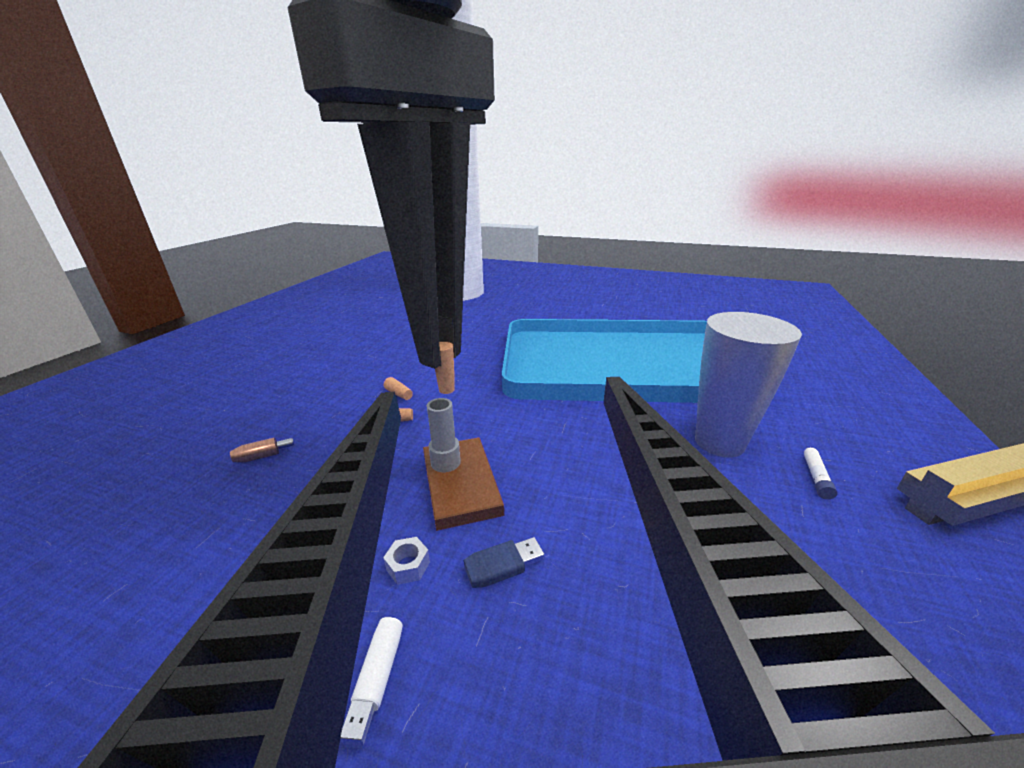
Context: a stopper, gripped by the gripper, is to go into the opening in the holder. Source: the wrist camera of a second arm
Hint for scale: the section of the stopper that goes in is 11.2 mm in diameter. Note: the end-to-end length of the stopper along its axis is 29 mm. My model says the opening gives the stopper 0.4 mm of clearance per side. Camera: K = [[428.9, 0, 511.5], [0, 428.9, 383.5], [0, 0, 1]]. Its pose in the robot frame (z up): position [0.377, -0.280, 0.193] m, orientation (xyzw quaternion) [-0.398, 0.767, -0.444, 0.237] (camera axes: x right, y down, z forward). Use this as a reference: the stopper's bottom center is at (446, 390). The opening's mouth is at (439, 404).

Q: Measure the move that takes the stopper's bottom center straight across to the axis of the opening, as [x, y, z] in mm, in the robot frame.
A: [0.6, 5.4, 0.0]

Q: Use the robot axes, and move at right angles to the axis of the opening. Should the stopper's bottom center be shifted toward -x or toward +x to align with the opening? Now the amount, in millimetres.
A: 0.6 mm +x

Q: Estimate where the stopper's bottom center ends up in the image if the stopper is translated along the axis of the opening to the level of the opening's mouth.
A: (447, 402)

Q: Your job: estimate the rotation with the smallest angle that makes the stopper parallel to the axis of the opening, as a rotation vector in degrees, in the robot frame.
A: [0, 0, 0]

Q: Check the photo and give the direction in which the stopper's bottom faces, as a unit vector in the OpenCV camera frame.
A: [0.01, 0.87, 0.50]

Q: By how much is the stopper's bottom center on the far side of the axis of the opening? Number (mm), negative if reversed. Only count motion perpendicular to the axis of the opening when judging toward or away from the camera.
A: 1.7

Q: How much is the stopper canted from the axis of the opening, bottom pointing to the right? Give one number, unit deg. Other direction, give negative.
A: 0.2
